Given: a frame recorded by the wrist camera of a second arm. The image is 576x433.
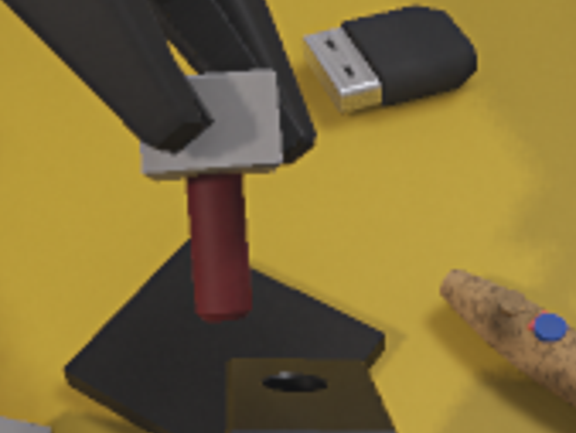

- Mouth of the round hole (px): (294, 382)
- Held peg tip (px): (225, 319)
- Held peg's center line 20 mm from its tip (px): (213, 166)
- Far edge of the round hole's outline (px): (294, 374)
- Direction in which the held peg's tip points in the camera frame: [0.08, 0.98, 0.19]
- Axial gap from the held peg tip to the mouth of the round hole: 6.8 mm
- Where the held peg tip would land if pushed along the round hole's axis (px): (224, 369)
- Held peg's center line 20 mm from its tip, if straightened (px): (226, 165)
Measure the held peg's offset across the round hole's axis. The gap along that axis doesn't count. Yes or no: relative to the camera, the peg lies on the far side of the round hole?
Yes
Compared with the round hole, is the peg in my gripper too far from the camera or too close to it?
It's too far from the camera.
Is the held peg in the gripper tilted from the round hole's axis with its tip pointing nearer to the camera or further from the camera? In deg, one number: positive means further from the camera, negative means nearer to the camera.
-7
